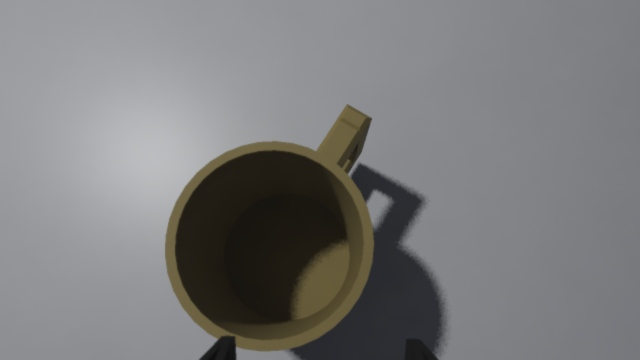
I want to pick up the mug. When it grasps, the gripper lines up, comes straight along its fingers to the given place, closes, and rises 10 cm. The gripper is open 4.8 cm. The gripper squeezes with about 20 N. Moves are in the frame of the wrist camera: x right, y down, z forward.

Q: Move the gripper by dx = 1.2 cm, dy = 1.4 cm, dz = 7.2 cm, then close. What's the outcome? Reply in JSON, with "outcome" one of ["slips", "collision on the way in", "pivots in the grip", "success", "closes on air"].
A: {"outcome": "collision on the way in"}

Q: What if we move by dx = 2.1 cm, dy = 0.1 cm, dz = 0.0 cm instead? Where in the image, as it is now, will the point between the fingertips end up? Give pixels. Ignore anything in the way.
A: (394, 353)
